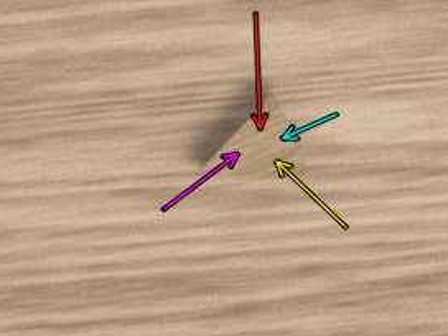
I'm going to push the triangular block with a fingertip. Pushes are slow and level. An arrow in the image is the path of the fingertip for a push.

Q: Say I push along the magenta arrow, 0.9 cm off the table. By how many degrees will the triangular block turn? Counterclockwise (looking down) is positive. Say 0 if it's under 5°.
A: -24
